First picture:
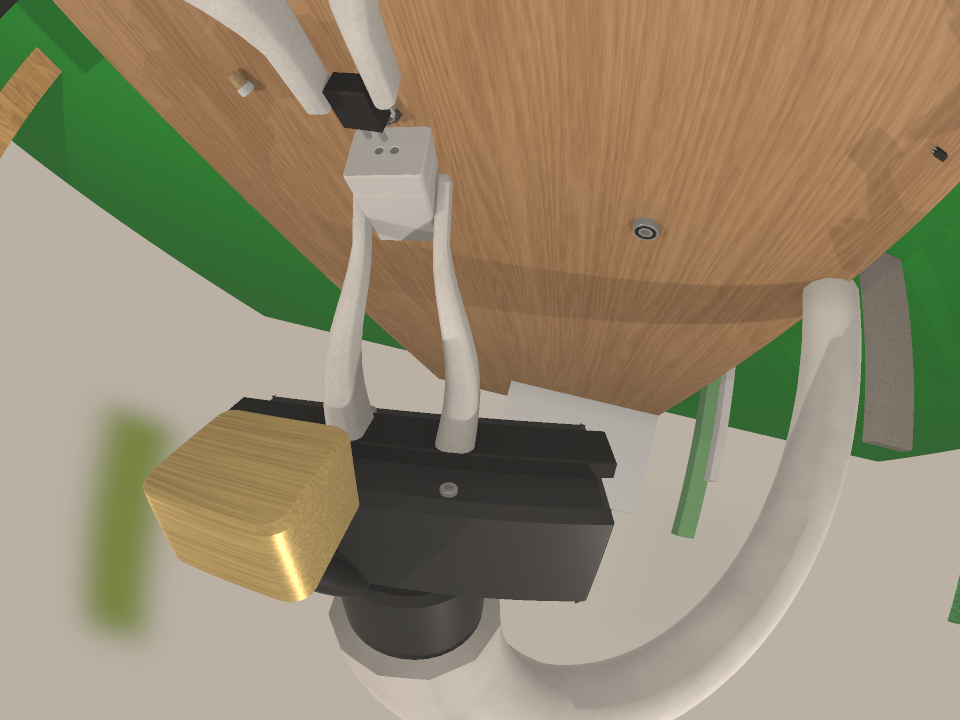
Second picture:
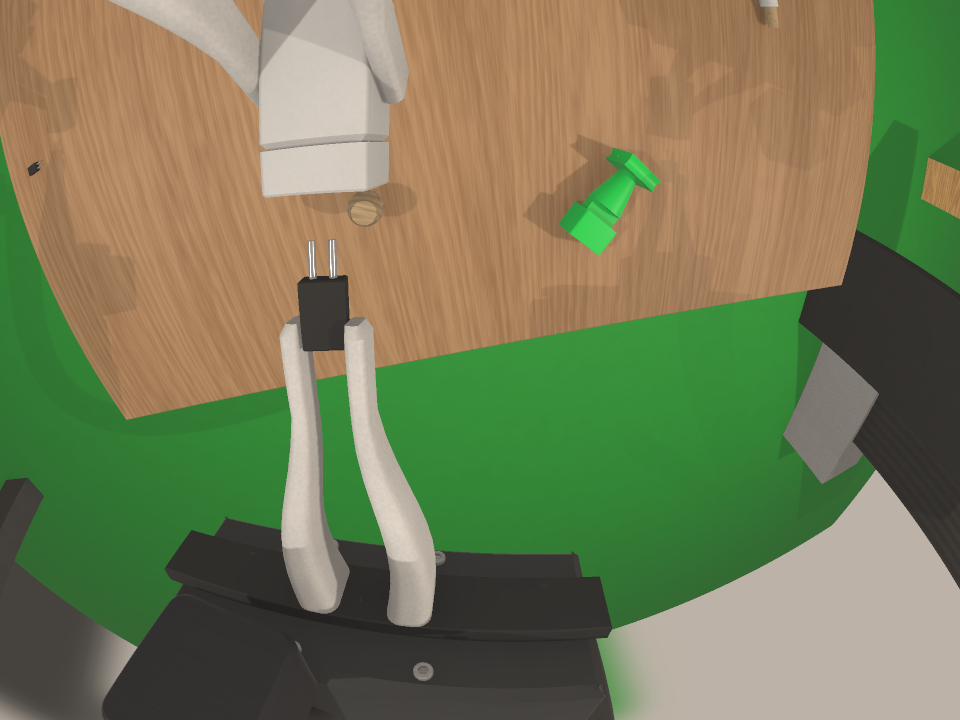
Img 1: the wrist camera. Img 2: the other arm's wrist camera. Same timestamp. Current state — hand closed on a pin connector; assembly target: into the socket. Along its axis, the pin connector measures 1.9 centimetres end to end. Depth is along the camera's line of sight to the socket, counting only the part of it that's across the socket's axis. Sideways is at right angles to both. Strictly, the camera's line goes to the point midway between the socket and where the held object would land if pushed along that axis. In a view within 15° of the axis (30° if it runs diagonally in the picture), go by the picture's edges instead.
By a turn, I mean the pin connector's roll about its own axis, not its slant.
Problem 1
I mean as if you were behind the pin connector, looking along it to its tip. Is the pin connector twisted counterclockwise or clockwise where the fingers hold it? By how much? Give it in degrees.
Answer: 12.0 degrees clockwise
